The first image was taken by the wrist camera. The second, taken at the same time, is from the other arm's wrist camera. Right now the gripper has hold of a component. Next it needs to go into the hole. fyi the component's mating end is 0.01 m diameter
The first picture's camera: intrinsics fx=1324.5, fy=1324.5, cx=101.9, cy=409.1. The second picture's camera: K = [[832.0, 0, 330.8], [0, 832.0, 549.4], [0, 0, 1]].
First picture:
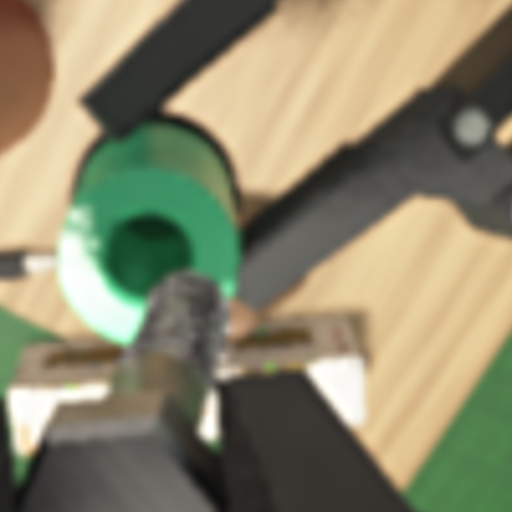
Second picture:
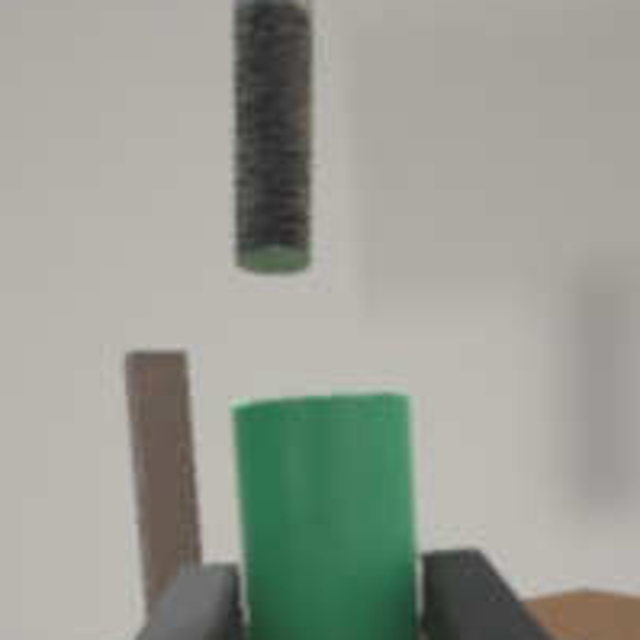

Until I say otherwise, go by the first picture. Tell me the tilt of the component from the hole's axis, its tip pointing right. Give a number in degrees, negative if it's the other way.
+6.2

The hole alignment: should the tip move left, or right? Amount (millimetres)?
5.2 mm left

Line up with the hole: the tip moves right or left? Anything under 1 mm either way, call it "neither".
Left

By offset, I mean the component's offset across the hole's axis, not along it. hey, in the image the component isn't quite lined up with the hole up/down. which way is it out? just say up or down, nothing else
down

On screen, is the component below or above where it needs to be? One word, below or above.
below

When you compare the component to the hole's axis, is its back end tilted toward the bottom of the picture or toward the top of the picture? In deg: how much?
0.3° down
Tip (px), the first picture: (189,312)
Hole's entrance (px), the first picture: (148,259)
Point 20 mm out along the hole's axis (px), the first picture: (144,302)
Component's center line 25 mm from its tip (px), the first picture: (163,384)
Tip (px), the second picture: (273,265)
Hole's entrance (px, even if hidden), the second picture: (320,400)
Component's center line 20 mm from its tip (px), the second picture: (273,100)
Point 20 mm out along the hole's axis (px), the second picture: (310,240)
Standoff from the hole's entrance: 16.7 mm
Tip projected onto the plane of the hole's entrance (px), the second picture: (282,401)
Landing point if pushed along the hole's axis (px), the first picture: (189,275)

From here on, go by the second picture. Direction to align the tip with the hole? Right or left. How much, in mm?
4.9 mm right

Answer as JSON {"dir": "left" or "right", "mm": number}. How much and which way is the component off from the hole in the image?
{"dir": "left", "mm": 4.9}
